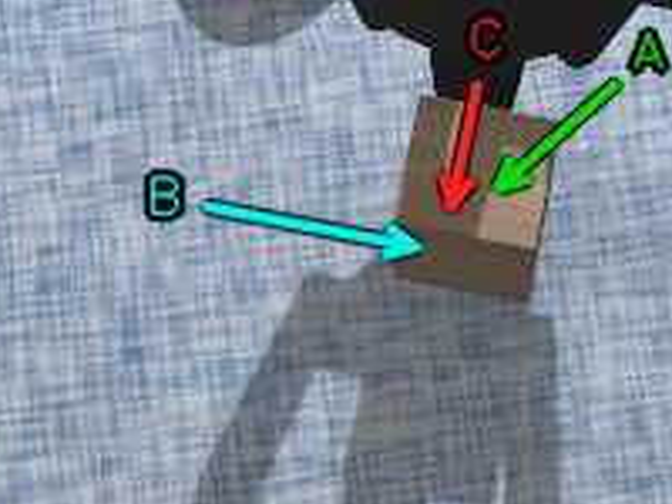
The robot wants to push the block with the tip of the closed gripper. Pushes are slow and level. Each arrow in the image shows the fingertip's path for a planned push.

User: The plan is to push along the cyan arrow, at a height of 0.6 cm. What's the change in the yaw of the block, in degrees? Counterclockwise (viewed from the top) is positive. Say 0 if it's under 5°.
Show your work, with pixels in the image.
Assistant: The push goes from (207, 206) to (415, 246).
In the image, it goes mostly right.
The center of mass is at (474, 200). Projected to the push's height, it's at (473, 218).
The push's line passes below the center of mass.
Pushing right, below the center of mass, turns it counterclockwise.
Answer: 24
